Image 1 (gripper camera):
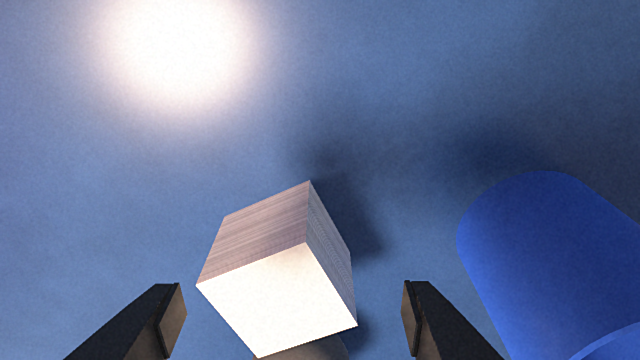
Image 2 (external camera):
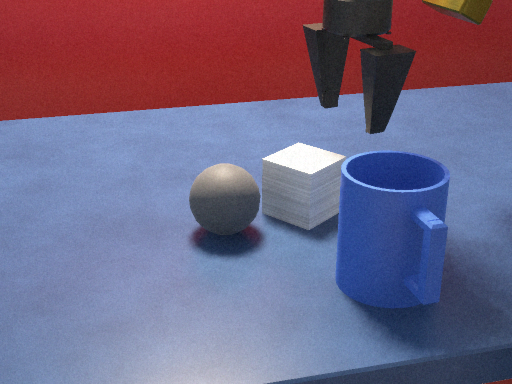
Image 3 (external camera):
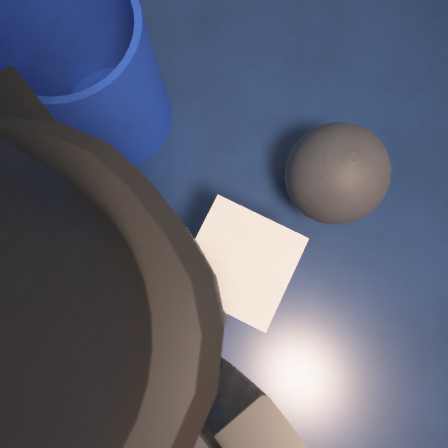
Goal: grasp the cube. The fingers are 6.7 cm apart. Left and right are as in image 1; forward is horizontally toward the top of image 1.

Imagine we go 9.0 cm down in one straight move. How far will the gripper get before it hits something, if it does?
About 8.6 cm
